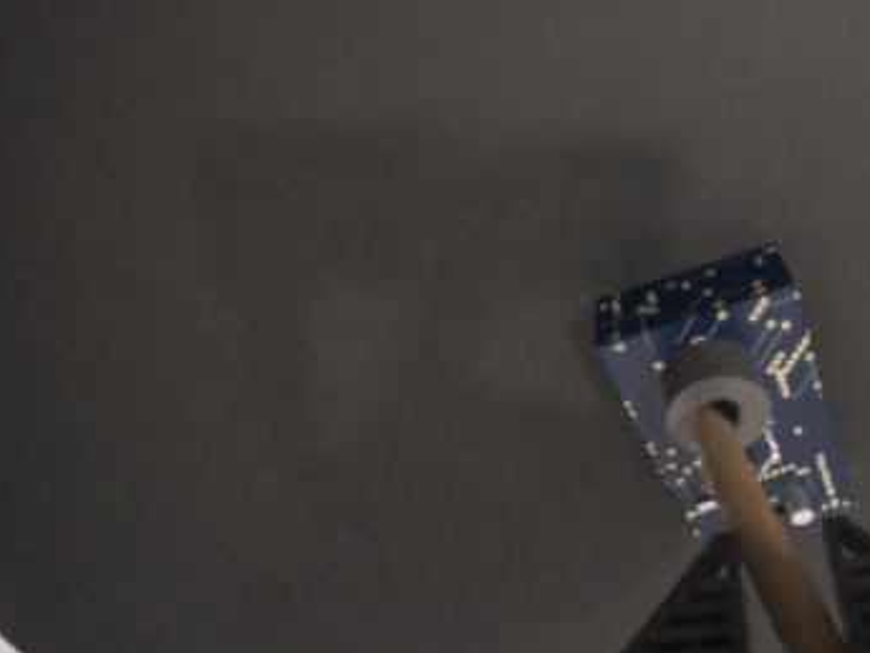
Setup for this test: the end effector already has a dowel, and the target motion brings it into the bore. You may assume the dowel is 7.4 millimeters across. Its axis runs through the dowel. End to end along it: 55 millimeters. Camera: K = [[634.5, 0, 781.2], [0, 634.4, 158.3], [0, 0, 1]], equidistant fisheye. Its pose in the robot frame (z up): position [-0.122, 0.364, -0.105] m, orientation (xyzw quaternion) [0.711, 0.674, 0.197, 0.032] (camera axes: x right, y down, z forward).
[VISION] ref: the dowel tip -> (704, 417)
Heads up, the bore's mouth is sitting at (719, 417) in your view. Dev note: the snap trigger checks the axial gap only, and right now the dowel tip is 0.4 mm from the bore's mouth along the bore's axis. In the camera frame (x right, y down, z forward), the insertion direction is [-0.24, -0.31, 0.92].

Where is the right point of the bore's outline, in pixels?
(740, 413)
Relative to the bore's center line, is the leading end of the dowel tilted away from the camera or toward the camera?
Toward
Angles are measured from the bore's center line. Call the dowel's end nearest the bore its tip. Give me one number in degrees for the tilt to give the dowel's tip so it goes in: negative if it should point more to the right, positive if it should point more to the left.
-8°
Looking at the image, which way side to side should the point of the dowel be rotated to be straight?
Right
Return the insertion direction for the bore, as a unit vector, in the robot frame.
[0.00, 0.00, -1.00]
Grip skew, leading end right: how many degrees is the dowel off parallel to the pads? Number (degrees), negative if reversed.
-14
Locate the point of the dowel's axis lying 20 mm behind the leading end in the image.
(739, 495)
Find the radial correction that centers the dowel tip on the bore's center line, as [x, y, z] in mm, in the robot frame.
[1.1, 2.8, 0.0]
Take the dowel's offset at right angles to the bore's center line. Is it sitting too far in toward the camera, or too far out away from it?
Too far in toward the camera
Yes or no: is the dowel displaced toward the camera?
Yes
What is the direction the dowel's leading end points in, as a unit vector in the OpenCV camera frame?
[-0.37, -0.31, 0.88]
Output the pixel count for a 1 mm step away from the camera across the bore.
4.0
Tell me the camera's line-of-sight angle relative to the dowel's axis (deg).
44
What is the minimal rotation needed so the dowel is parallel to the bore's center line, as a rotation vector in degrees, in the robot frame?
[8, -1, 0]
